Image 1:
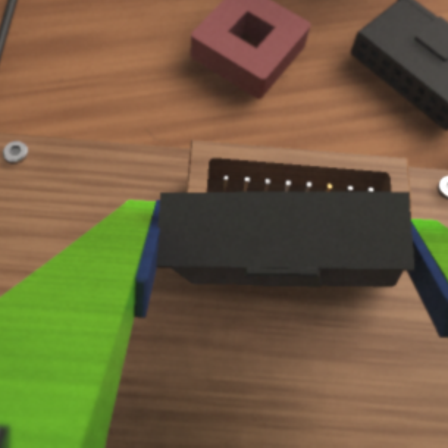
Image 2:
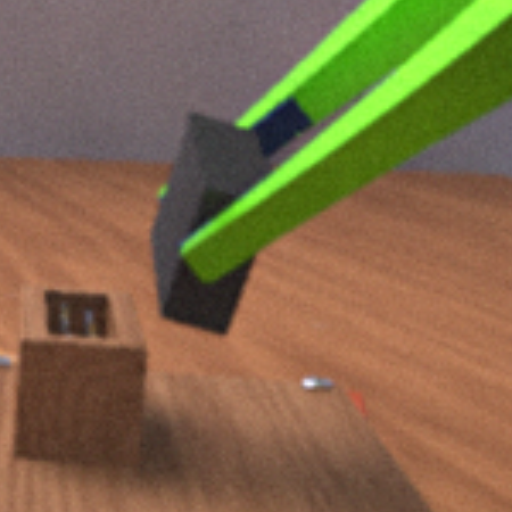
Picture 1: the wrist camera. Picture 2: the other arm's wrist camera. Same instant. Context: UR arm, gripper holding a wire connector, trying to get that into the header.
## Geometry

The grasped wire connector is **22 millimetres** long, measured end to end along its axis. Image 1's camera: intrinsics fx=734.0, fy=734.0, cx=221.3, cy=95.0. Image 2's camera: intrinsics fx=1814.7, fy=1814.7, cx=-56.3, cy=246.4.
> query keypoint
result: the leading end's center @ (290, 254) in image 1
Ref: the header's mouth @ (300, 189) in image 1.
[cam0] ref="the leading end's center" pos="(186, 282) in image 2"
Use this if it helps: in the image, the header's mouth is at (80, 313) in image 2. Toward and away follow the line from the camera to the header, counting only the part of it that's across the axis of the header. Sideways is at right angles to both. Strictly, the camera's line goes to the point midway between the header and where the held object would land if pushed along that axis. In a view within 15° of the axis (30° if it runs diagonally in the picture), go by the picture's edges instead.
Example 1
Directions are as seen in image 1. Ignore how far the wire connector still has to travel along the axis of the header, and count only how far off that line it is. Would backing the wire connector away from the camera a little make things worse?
No

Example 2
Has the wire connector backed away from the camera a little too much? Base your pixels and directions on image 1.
No

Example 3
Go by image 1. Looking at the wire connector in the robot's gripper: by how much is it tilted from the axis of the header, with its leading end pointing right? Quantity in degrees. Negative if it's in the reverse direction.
7

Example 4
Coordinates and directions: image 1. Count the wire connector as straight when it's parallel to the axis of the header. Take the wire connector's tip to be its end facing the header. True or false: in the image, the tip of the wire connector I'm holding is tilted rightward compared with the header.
True

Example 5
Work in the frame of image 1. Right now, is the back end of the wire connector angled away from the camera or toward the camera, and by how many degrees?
Toward the camera, 16 degrees

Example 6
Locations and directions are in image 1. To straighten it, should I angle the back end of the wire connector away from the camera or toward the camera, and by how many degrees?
Away from the camera, 16 degrees
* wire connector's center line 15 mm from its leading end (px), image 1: (284, 238)
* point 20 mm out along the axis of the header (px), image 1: (317, 138)
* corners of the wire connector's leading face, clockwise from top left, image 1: (191, 223), (394, 224), (397, 287), (188, 284)
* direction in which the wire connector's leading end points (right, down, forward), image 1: [0.15, 0.37, 0.92]
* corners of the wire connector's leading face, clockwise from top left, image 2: (148, 233), (210, 250), (227, 338), (158, 319)
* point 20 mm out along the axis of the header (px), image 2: (89, 192)
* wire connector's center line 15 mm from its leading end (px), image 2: (216, 198)
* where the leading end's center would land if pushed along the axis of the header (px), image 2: (182, 323)
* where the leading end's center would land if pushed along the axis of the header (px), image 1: (285, 268)
